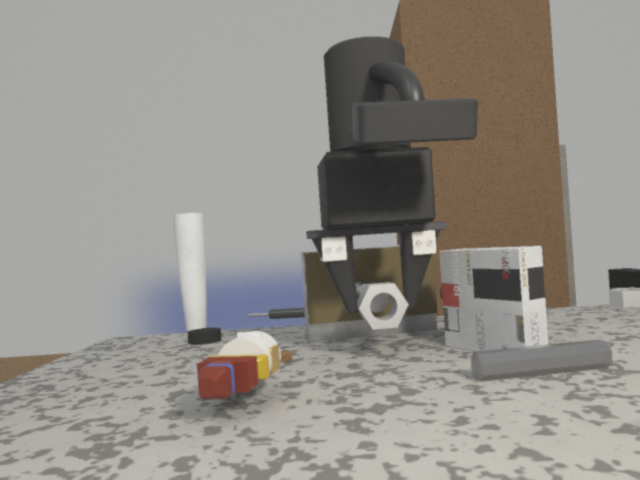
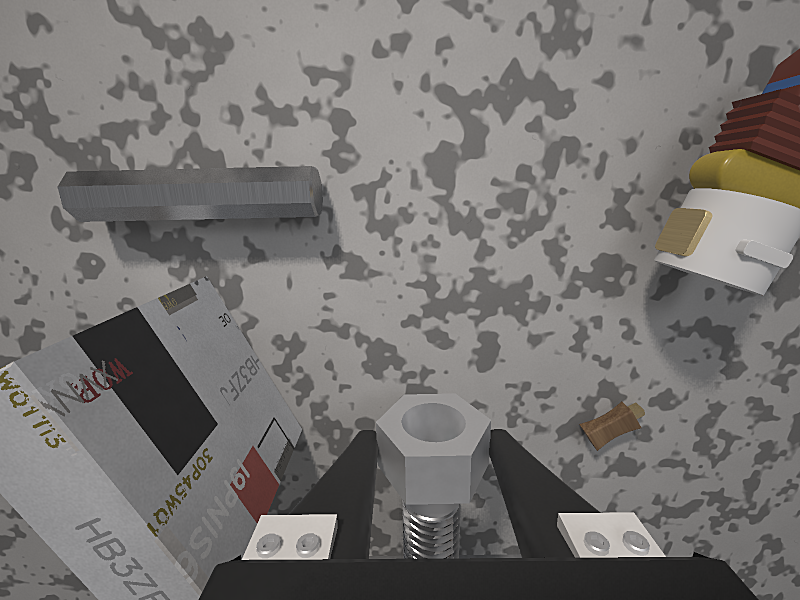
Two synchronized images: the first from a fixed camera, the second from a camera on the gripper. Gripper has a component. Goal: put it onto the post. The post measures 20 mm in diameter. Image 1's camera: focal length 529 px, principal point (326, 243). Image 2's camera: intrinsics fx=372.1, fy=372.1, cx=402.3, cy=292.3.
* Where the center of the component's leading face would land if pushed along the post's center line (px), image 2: (433, 490)
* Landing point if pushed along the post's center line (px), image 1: (376, 302)
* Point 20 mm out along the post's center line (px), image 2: (432, 443)
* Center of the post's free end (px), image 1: (376, 300)
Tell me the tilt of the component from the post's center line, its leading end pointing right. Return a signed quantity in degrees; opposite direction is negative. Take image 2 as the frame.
0.5
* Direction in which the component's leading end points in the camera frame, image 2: [0.02, 0.96, 0.28]
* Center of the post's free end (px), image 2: (431, 495)
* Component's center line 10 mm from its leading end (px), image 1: (381, 305)
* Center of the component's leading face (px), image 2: (433, 465)
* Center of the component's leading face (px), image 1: (378, 304)
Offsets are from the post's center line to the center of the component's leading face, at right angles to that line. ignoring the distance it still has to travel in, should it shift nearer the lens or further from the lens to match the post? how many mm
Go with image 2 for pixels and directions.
nearer the lens, 2.2 mm
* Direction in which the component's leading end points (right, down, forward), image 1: [-0.12, 0.02, 0.99]
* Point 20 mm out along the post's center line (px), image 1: (382, 302)
